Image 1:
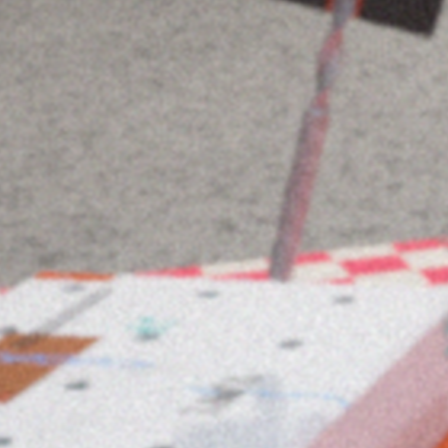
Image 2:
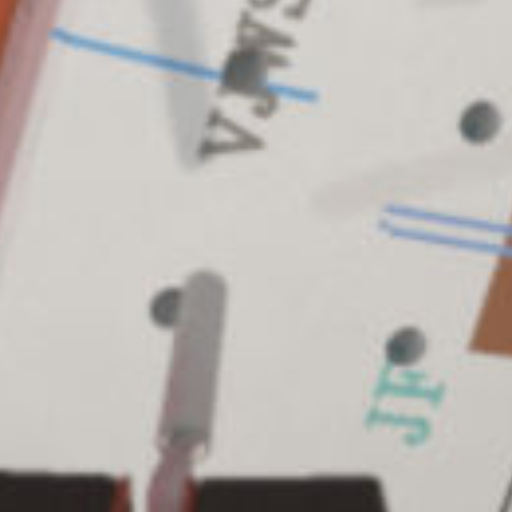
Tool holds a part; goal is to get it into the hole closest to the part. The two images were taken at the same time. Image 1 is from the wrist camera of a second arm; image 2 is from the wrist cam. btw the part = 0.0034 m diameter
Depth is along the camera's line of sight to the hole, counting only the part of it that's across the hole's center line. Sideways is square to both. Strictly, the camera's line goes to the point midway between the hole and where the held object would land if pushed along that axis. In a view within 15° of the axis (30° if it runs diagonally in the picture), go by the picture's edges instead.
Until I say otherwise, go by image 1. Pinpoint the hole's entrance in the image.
(290, 344)
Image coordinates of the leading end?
(278, 280)
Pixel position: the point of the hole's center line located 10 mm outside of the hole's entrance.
(284, 274)
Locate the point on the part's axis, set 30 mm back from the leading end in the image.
(328, 64)
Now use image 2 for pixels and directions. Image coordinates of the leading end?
(205, 288)
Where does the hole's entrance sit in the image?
(172, 308)
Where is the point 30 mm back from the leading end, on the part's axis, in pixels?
(175, 494)
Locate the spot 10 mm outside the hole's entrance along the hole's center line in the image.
(200, 360)
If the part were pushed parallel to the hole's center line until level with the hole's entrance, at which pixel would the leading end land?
(174, 235)
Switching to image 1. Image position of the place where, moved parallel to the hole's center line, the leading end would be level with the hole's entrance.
(284, 359)
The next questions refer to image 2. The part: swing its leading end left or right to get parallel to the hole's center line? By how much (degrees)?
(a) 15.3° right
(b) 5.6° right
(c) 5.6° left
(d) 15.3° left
d
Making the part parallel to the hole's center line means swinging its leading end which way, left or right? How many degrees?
left, 15.3°
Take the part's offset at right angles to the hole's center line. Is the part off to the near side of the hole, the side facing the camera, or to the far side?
near
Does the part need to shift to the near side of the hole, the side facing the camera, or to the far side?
far
